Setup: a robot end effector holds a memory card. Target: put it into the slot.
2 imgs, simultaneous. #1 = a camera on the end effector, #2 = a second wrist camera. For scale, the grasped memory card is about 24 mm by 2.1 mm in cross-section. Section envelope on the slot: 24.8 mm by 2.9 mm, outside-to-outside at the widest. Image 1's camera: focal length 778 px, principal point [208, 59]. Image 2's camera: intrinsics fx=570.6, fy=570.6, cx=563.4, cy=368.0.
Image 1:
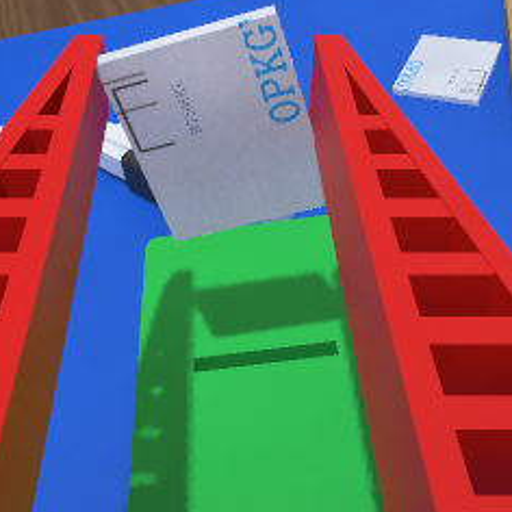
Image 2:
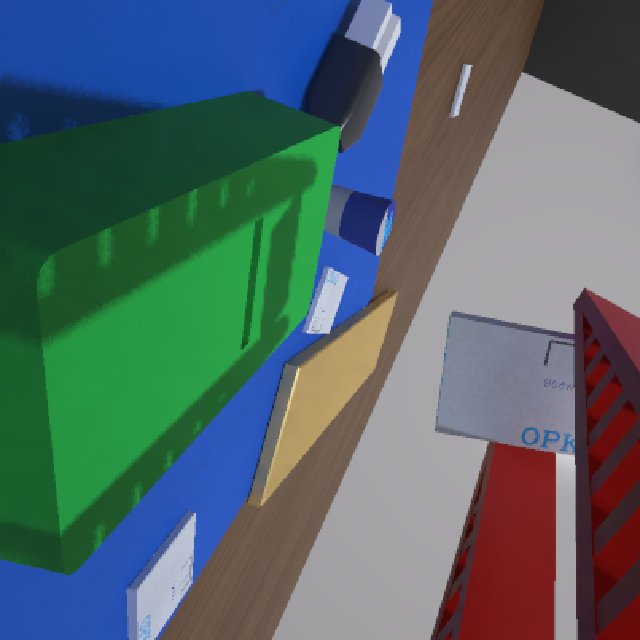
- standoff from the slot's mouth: 0.0345 m
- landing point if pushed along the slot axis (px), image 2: [239, 308]

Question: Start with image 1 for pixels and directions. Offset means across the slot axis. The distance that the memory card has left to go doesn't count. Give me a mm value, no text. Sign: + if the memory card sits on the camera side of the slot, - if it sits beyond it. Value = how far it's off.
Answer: 4.0
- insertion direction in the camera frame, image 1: [0.16, 0.85, 0.50]
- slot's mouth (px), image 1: [265, 356]

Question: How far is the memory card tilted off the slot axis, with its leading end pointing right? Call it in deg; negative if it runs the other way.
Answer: 9

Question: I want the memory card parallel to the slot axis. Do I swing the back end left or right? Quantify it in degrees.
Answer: right, 9°
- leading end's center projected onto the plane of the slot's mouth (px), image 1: [280, 374]

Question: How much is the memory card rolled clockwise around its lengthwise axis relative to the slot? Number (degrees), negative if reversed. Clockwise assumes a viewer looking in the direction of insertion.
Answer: 1

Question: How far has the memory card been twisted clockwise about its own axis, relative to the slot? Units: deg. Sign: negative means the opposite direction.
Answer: 1
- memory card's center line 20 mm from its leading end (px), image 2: [554, 394]
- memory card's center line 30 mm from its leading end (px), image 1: [187, 47]
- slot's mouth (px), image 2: [251, 287]

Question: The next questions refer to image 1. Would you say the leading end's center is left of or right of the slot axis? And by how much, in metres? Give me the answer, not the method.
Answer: right, 0.0020 m

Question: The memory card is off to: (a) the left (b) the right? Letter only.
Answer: b
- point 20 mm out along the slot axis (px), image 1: [250, 272]
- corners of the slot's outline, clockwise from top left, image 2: [255, 222], [263, 216], [248, 343], [240, 350]
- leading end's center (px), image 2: [442, 374]
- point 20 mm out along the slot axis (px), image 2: [369, 326]
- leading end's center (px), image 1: [254, 218]

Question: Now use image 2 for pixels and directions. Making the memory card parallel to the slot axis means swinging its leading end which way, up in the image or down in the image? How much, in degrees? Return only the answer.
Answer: up, 8°

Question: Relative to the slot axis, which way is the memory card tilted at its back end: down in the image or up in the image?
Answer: up

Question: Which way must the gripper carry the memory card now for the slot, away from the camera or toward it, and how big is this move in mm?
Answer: Away from the camera, 2.0 mm.
